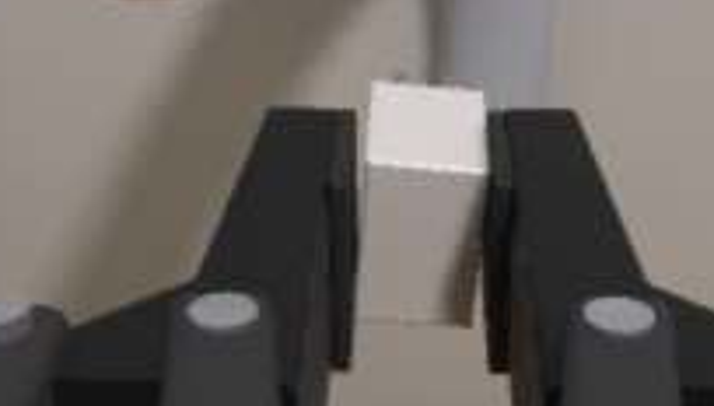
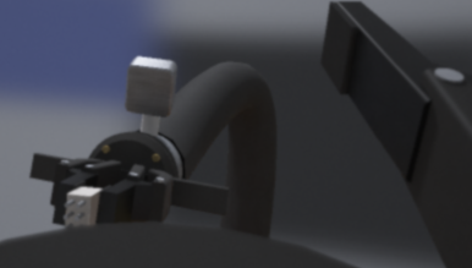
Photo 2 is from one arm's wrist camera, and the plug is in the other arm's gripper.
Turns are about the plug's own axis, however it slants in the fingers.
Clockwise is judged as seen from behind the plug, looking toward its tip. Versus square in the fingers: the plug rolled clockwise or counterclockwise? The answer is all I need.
clockwise
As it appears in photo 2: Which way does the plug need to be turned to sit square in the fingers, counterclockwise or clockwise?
clockwise
